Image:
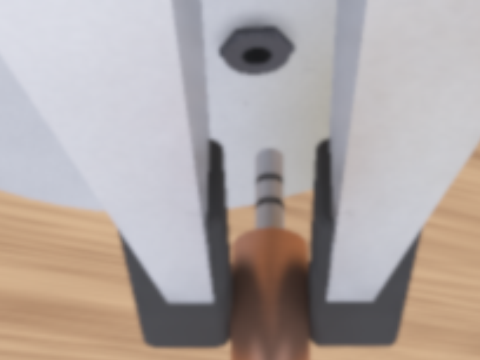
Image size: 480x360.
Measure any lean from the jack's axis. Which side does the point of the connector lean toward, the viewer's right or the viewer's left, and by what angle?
The viewer's right, 2.9°
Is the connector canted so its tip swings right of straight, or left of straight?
Right
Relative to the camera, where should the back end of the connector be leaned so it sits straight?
Away from the camera
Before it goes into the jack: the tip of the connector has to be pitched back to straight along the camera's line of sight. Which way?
Toward the lens
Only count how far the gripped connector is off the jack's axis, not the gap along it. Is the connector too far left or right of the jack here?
right
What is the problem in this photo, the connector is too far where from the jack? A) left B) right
B
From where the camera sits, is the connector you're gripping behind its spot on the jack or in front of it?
In front
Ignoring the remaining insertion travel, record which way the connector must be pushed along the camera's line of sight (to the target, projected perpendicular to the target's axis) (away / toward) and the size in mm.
Away, 2 mm
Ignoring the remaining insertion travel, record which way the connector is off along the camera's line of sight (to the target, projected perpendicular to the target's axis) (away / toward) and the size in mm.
Toward, 2 mm
